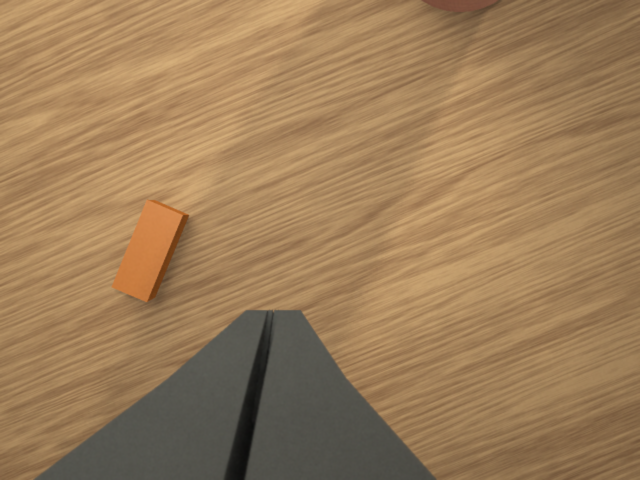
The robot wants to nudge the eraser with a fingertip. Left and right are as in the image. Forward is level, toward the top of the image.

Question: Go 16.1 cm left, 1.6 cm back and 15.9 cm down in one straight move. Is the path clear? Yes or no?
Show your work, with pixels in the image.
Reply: Path of the gripper's tip: [274, 318] to [46, 274]
Height above the table: 16.6 cm to 0.6 cm
Nothing is in the way.
Answer: Yes
